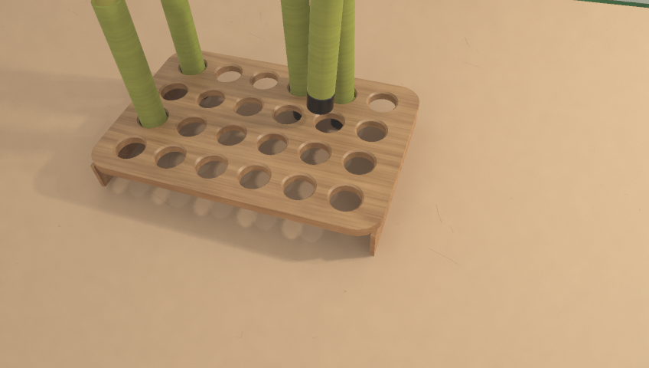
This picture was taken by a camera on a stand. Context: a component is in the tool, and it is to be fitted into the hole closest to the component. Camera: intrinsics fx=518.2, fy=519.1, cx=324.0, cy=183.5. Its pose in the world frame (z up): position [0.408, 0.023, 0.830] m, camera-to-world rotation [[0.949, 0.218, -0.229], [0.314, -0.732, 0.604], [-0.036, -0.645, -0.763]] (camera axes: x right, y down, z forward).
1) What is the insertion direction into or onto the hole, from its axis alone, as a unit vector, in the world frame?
[0.00, 0.00, -1.00]
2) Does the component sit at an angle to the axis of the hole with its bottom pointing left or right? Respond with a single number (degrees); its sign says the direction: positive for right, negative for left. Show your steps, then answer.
Bottom at (320, 106)
50 mm back along its center line: (323, 45)
If it were straight, that would be at (316, 44)
The difference has a component of 7.3 px right
At about 1.63 px/mm, that's 7.3 / 1.63 = 4.5 mm
Its rear end leans asin(4.5 / 50) = 5° that way, so its bottom points left
Final answer: -5
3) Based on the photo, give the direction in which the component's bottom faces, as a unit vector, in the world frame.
[-0.10, 0.00, -1.00]
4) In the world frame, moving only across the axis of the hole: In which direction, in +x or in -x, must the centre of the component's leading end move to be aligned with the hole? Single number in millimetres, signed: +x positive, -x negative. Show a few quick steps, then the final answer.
Move right ≈ 5.6 mm, along [0.94, 0.35, 0.00]
Move away from the camera ≈ -1.9 mm, along [-0.35, 0.94, 0.00]
x: 5.6 × 0.94 + -1.9 × -0.35 = 5.9 mm
Final answer: 5.9
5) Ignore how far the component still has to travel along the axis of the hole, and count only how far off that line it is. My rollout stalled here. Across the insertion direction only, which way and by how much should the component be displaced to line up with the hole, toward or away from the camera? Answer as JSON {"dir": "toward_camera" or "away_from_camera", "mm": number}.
{"dir": "toward_camera", "mm": 1.9}
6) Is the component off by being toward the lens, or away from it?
Away from the lens, 1.9 mm.
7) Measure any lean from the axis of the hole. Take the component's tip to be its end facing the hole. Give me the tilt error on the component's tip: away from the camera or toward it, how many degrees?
Away from the camera, 2°
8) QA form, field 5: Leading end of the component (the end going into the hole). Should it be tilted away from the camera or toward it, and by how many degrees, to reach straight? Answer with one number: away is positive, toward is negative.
-2°
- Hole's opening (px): (328, 121)
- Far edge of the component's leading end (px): (319, 98)
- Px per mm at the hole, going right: 1.4
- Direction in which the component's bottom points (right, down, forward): [-0.05, 0.62, 0.78]
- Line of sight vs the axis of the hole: 47°
